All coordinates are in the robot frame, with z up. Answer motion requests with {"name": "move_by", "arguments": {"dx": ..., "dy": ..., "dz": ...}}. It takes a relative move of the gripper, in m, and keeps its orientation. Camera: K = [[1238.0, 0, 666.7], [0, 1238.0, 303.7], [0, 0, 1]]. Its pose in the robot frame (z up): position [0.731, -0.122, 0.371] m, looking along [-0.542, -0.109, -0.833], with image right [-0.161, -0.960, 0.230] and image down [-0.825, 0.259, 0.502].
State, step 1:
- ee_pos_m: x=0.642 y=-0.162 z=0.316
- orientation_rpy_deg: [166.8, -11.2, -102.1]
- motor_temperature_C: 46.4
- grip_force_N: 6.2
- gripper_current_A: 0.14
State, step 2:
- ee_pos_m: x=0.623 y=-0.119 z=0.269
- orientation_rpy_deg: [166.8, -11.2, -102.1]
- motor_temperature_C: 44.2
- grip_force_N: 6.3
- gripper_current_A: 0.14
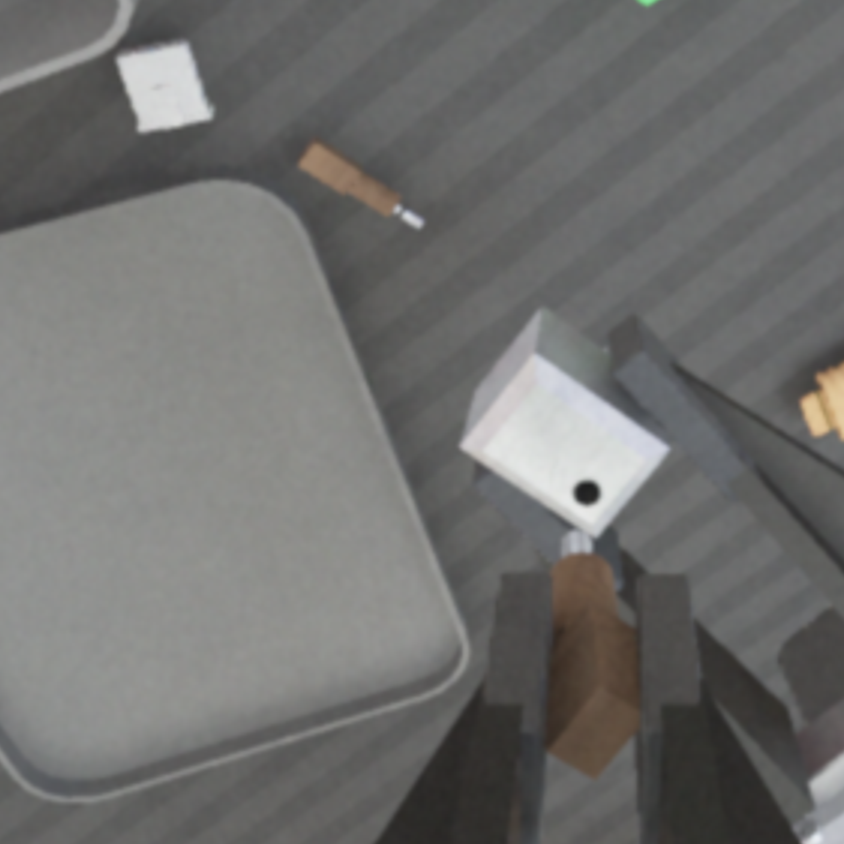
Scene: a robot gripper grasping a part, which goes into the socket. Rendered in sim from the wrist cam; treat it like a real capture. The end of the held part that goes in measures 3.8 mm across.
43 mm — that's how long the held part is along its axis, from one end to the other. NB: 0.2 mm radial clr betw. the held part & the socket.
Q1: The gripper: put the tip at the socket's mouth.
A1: {"name": "move_by", "arguments": {"dx": -0.002, "dy": -0.003, "dz": -0.012}}
